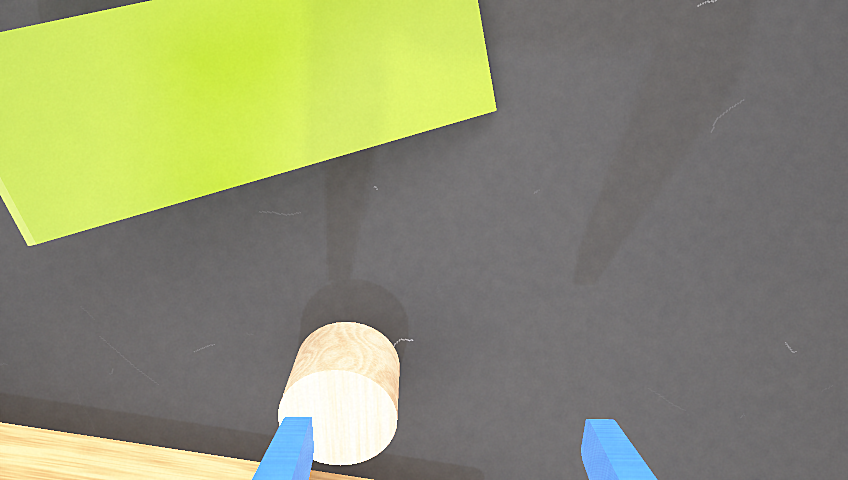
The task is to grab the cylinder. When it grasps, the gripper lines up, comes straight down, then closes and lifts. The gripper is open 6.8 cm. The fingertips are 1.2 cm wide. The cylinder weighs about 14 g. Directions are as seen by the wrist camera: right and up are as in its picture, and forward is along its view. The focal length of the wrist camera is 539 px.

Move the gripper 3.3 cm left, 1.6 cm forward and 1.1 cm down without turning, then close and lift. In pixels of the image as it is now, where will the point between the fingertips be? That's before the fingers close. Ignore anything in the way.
[330, 451]

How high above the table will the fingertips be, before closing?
3.3 cm

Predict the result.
The fingers miss it, and close on air.
